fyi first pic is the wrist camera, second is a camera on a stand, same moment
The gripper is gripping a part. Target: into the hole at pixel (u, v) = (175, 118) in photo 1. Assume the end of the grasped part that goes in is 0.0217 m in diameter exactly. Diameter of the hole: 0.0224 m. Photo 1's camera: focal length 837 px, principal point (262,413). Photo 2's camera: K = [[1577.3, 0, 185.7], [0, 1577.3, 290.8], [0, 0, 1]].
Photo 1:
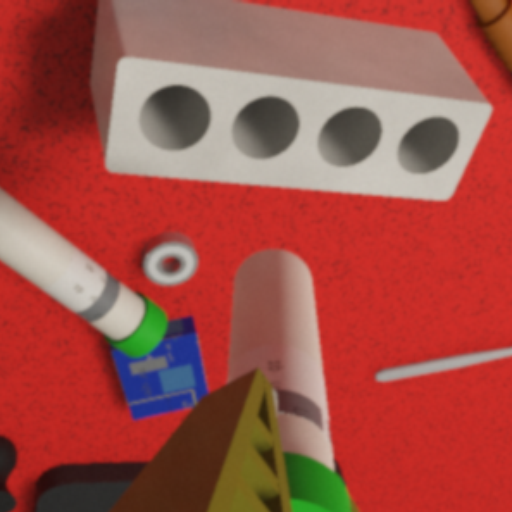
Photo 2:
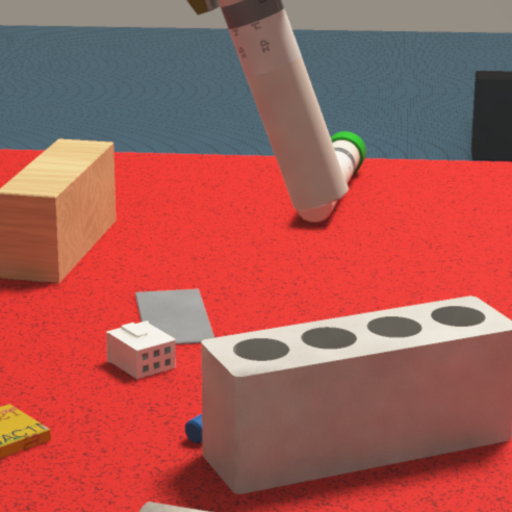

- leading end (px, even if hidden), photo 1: (272,284)
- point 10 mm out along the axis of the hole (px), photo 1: (180,136)
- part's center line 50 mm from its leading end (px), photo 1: (275,377)
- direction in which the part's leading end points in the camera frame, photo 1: [0.00, -0.55, 0.83]
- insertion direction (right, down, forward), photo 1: [-0.22, -0.75, 0.62]
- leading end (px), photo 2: (321,200)
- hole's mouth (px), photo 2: (261,349)
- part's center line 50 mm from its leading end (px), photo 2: (277,76)
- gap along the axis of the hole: 62.6 mm
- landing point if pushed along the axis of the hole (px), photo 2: (318,352)
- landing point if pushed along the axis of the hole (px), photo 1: (228,157)
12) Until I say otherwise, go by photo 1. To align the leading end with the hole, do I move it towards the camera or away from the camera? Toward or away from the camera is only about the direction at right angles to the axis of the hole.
towards
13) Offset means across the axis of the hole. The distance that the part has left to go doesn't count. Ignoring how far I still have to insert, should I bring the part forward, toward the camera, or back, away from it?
I should bring it forward.
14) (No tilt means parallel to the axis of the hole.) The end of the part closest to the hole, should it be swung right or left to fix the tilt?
It should be swung left.
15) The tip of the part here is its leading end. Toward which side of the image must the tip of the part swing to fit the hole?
Left
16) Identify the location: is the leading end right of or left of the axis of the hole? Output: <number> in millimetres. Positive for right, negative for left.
12.2
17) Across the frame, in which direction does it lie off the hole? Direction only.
right
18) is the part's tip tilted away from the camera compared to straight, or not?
yes
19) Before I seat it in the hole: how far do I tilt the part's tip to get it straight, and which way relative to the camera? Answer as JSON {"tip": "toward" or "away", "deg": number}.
{"tip": "toward", "deg": 19}
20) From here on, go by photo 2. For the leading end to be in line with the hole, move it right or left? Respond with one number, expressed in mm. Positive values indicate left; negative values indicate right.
22.6
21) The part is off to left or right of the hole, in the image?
Right
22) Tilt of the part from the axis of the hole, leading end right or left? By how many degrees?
right, 20°
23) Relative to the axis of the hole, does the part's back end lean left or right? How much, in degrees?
left, 20°
